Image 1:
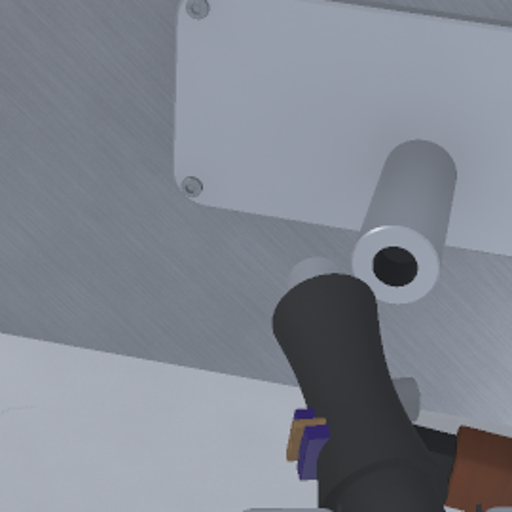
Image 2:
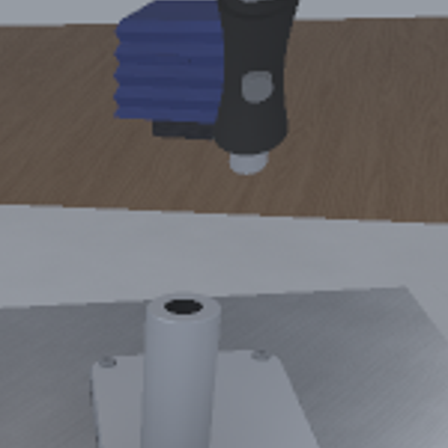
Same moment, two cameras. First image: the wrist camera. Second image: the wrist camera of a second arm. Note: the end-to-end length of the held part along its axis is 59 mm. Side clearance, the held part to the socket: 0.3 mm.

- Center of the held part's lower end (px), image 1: [313, 277]
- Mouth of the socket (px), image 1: [395, 266]
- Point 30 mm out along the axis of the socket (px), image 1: [369, 362]
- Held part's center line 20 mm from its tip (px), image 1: [342, 370]
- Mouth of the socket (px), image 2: [183, 306]
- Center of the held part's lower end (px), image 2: [248, 162]
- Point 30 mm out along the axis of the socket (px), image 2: [191, 179]
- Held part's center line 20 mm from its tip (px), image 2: [252, 88]
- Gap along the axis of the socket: 29.8 mm
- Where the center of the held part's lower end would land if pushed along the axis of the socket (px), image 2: [236, 285]
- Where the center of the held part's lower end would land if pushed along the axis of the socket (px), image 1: [348, 193]

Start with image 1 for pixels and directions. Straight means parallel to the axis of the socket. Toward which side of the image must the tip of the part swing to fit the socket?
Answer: Right

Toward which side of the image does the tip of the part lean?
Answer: Left

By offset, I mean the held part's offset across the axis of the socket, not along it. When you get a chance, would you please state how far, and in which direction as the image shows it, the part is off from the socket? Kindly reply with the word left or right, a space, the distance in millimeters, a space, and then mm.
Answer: left 12.5 mm

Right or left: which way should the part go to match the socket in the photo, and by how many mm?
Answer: Right, 12.5 mm

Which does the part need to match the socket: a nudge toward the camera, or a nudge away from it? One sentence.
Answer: It needs a nudge away from the camera.

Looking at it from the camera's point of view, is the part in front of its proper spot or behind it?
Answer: front

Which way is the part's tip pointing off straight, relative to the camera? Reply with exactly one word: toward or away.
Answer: toward

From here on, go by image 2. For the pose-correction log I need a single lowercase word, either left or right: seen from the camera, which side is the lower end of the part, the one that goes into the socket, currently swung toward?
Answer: right

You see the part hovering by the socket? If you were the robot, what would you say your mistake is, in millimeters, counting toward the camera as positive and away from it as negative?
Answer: -12.5 mm

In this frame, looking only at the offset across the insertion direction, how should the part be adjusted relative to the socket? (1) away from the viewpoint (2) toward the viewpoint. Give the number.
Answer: 2
